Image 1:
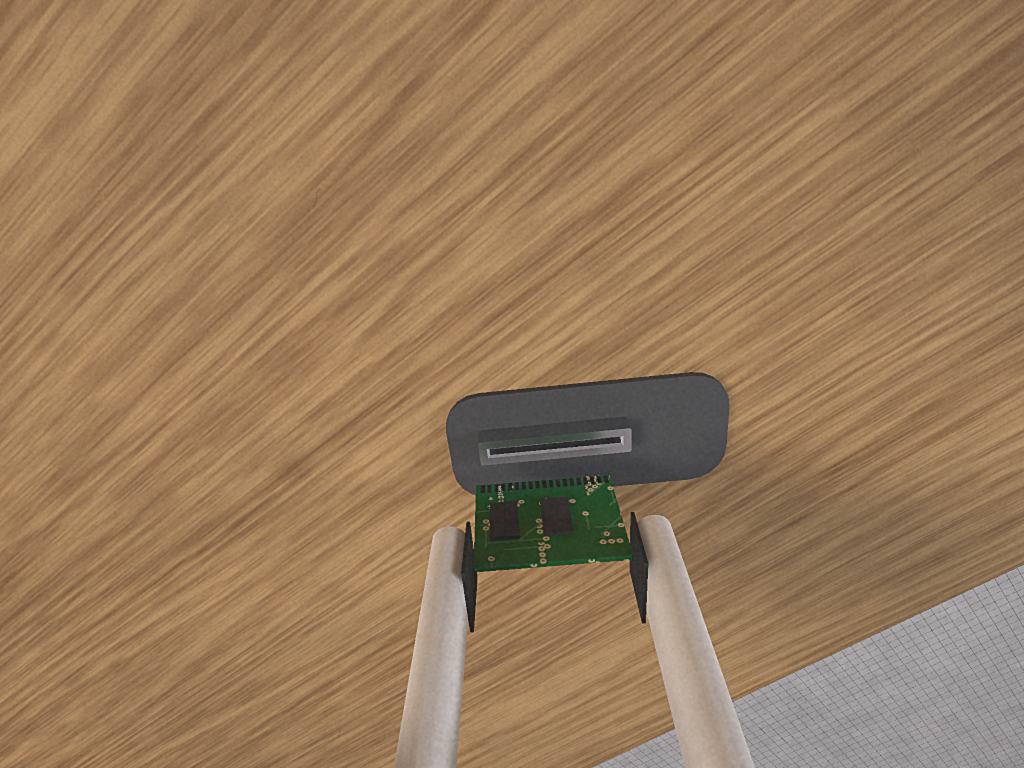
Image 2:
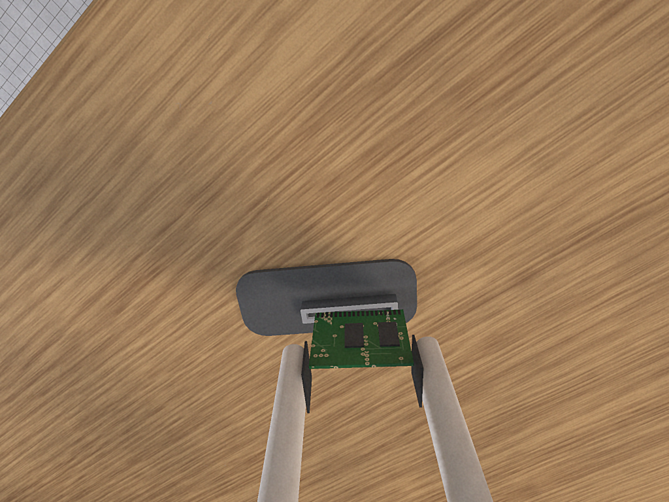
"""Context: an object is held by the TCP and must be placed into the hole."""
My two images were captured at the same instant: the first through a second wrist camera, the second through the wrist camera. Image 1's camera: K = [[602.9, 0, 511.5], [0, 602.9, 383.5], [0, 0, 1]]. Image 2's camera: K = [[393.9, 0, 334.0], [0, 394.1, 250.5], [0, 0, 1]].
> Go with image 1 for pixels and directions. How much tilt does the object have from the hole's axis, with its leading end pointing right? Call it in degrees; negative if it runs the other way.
-1
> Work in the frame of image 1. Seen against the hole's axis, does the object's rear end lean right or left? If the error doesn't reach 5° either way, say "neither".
neither
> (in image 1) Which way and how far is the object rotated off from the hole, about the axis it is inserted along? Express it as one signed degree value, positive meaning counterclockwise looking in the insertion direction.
-2°
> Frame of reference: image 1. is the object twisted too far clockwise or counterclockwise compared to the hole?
clockwise
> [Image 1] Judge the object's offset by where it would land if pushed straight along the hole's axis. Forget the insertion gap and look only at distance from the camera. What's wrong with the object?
Too far from the camera.
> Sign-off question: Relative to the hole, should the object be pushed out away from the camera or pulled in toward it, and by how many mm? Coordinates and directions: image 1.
In toward the camera, 6.2 mm
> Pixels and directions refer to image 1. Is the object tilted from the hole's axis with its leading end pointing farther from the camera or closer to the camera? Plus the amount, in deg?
0°
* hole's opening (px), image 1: (555, 447)
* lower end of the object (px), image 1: (542, 481)
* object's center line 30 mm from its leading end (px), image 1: (552, 554)
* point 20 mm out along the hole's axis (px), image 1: (560, 487)
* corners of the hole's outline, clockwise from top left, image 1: (489, 450), (621, 438), (621, 443), (489, 456)
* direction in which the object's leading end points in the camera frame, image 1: [-0.03, -0.46, 0.89]
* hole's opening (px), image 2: (349, 313)
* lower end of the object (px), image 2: (359, 312)
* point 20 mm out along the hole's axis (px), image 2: (350, 341)
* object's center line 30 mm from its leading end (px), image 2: (360, 359)
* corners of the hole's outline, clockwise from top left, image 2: (307, 314), (391, 308), (391, 311), (308, 318)
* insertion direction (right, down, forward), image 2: [0.01, -0.47, 0.88]
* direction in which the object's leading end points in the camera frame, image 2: [0.03, -0.47, 0.88]
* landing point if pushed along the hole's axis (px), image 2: (358, 301)
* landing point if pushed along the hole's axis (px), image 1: (541, 465)
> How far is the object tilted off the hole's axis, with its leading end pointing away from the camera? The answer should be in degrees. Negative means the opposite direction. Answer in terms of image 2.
0
